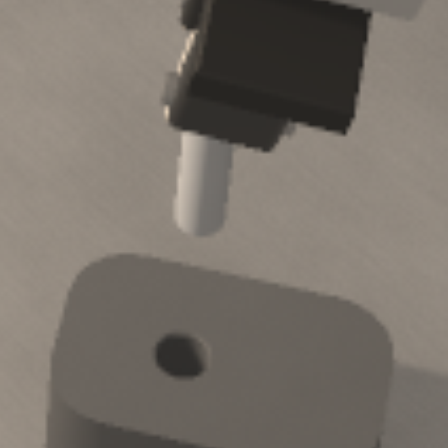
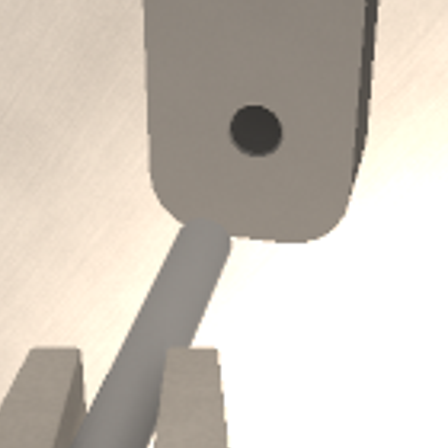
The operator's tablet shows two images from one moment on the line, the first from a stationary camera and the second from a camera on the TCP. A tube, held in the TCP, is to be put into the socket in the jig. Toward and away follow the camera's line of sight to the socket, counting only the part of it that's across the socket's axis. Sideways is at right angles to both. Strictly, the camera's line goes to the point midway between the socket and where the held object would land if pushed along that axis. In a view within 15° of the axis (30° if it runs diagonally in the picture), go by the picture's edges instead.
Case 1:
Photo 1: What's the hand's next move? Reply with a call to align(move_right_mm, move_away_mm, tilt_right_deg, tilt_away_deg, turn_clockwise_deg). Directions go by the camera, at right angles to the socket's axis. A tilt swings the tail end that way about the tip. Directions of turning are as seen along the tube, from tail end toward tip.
align(-0.1, 0.2, 0, 0, 0)
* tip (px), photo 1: (199, 216)
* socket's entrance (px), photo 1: (183, 355)
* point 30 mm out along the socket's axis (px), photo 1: (196, 238)
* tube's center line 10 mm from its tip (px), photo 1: (204, 174)
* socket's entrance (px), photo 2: (255, 130)
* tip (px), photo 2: (204, 242)
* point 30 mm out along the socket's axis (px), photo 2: (212, 223)
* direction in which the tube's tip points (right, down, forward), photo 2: [0.20, -0.60, 0.77]
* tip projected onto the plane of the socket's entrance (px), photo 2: (256, 130)
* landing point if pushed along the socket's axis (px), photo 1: (183, 356)
